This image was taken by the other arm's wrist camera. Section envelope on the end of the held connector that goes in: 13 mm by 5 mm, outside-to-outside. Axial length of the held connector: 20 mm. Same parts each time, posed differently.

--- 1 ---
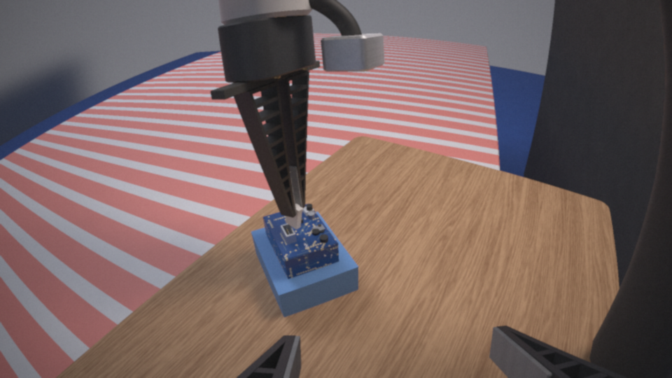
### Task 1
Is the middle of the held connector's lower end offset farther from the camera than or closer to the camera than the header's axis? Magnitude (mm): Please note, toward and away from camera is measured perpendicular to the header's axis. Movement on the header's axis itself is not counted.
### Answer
4 mm farther

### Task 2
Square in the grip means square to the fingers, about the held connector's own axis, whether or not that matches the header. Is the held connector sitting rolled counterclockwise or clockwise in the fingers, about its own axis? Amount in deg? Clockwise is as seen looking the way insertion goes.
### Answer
12 degrees clockwise

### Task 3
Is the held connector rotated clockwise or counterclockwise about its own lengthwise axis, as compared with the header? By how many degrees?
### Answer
26 degrees counterclockwise

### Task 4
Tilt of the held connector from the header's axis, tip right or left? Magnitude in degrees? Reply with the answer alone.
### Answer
10 degrees left

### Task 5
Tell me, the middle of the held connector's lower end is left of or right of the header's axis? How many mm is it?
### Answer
5 mm right

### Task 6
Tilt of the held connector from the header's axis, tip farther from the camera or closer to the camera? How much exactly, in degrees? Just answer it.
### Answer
1 degree closer

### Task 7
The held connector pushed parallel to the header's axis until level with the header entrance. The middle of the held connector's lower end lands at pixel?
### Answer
(293,226)

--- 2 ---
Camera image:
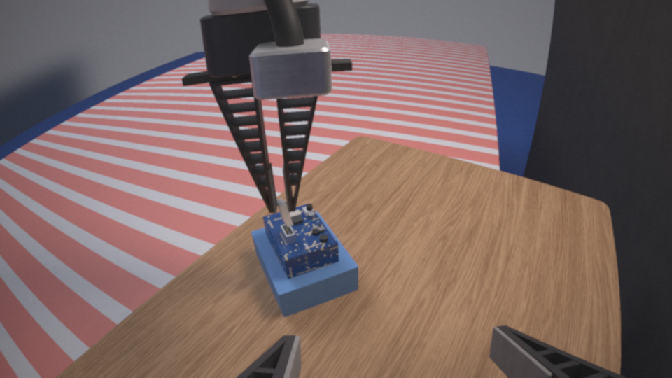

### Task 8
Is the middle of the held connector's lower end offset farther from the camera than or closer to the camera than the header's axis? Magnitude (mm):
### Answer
3 mm closer

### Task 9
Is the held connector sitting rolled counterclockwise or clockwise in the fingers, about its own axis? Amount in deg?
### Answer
21 degrees counterclockwise

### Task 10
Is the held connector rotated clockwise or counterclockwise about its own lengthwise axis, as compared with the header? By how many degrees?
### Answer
1 degree counterclockwise

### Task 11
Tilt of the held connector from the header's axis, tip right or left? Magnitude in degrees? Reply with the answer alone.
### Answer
10 degrees right

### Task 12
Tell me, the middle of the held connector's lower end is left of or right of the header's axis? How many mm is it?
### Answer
1 mm right

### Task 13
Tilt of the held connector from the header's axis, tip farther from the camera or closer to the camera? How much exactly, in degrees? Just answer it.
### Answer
7 degrees closer

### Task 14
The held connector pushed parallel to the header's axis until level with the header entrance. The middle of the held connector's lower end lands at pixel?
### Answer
(289,231)

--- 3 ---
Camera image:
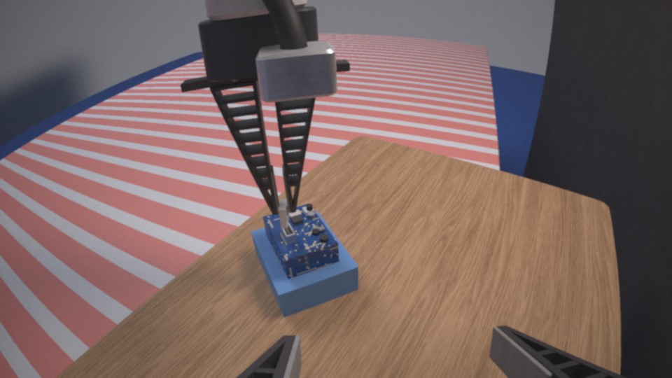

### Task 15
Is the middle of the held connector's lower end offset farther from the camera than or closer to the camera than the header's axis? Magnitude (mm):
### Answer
0 mm

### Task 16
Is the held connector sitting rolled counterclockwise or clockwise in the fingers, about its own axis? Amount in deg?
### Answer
9 degrees clockwise

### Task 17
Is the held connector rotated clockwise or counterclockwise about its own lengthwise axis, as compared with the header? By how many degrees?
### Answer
26 degrees clockwise

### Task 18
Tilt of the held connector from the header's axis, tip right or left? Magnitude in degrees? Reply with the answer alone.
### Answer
2 degrees left

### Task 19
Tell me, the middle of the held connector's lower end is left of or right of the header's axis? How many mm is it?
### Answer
2 mm left

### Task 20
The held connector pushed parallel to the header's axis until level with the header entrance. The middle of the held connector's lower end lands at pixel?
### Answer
(286,230)

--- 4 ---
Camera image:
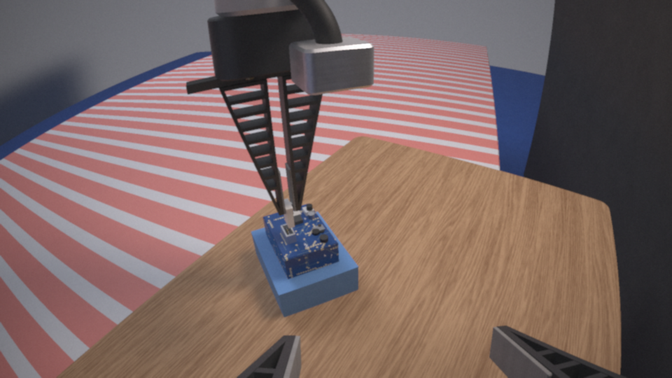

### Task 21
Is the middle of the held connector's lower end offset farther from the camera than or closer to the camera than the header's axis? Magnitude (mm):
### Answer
2 mm closer

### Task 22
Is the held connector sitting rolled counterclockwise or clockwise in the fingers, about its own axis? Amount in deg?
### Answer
0 degrees

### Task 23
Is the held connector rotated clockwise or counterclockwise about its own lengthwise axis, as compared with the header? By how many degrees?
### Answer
3 degrees clockwise

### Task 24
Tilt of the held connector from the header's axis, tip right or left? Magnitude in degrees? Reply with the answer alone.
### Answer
0 degrees

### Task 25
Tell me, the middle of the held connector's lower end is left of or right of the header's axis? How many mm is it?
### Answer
2 mm right

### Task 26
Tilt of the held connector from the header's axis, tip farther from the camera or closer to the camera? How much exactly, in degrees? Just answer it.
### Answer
0 degrees

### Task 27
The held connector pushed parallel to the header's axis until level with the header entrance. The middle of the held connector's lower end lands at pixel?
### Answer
(290,230)

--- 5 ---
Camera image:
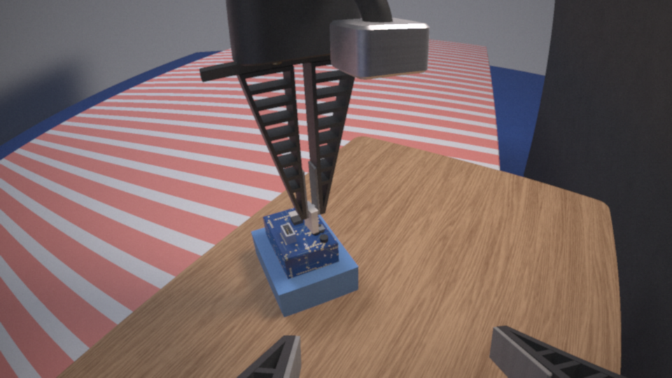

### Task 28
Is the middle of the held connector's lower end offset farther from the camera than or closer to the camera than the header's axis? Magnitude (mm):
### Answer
28 mm closer

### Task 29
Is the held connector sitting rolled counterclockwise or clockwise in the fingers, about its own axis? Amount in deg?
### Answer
6 degrees counterclockwise

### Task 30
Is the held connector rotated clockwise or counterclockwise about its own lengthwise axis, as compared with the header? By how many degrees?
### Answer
6 degrees counterclockwise

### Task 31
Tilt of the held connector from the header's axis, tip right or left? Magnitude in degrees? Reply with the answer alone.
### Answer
0 degrees

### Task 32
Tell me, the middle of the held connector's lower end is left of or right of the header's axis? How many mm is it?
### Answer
19 mm right

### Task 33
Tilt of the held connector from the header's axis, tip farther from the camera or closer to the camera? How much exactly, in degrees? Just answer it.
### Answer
0 degrees

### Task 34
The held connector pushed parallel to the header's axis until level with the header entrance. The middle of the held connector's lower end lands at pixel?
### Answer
(313,248)

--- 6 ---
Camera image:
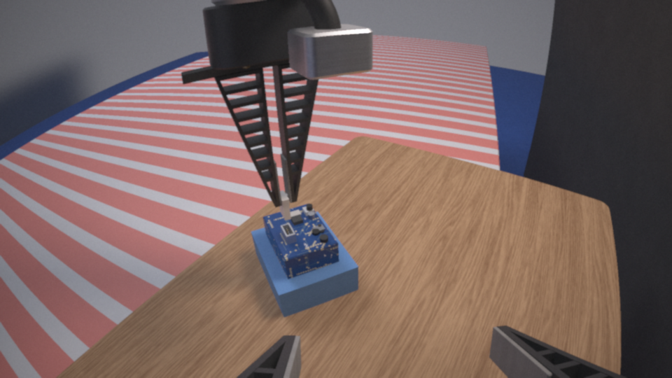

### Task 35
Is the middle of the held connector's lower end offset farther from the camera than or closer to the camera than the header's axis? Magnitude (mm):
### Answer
0 mm

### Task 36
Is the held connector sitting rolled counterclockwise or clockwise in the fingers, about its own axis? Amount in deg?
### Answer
0 degrees

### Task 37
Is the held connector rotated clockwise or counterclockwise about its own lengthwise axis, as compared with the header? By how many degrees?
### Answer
0 degrees

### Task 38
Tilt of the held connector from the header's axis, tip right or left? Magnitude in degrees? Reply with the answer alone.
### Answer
0 degrees

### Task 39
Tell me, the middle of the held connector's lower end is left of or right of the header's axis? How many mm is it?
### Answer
0 mm

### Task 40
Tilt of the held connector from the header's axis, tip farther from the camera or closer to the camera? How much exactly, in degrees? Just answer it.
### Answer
0 degrees

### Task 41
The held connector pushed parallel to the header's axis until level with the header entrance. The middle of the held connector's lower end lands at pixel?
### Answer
(287,229)

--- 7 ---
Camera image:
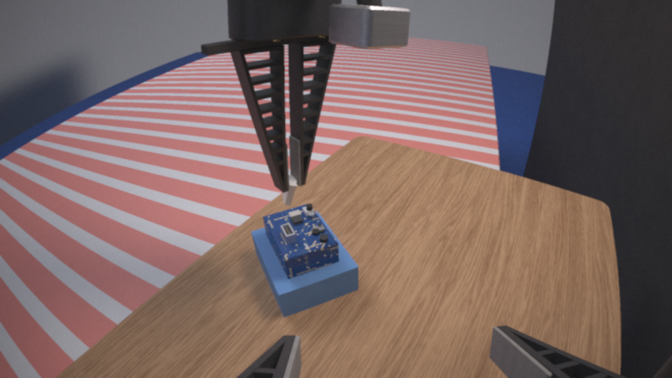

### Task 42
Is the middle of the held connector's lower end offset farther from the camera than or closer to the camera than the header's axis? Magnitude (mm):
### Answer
1 mm farther

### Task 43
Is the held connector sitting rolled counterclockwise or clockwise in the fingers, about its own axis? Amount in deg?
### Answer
26 degrees clockwise

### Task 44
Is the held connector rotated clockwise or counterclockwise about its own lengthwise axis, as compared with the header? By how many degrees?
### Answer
10 degrees clockwise

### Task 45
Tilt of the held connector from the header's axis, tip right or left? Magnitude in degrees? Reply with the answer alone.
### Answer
19 degrees left

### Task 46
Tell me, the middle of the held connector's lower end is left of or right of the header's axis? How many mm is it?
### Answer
2 mm right

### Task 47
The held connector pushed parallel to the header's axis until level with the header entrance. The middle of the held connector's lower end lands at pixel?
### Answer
(290,228)

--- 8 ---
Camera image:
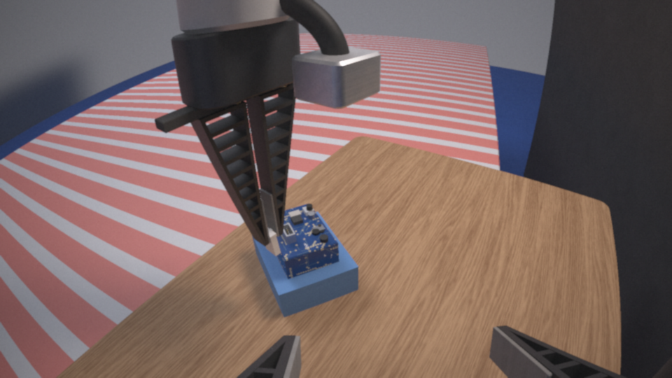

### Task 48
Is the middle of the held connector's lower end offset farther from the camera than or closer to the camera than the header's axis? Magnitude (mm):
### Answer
28 mm closer

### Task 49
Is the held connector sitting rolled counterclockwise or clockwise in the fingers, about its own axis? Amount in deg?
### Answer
7 degrees clockwise

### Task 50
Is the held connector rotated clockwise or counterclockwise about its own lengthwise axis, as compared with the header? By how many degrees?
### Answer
19 degrees counterclockwise

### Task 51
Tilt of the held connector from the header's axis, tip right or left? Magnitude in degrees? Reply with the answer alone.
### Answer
4 degrees right

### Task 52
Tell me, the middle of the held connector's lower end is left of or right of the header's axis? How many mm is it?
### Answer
14 mm left

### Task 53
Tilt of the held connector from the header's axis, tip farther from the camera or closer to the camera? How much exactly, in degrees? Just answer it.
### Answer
2 degrees closer

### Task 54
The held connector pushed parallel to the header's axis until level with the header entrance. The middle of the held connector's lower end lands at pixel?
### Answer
(274,254)
